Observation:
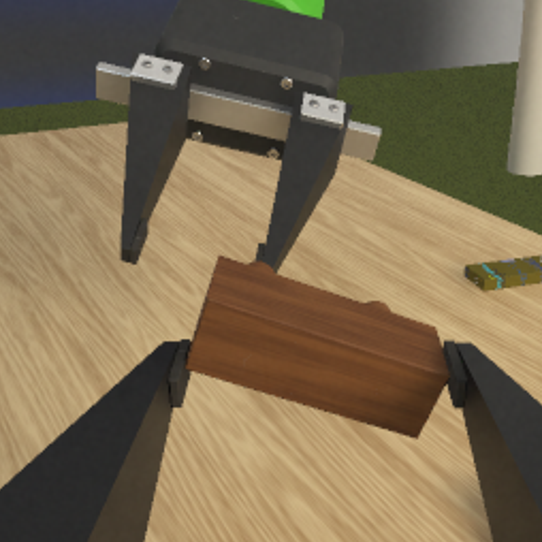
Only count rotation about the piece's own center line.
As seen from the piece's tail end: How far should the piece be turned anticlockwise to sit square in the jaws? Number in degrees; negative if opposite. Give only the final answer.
20
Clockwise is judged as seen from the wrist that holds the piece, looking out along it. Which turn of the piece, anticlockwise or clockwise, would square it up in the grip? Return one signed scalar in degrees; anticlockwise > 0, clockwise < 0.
20
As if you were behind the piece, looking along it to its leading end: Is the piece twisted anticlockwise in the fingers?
no
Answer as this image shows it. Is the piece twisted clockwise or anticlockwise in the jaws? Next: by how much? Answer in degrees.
clockwise, 20°
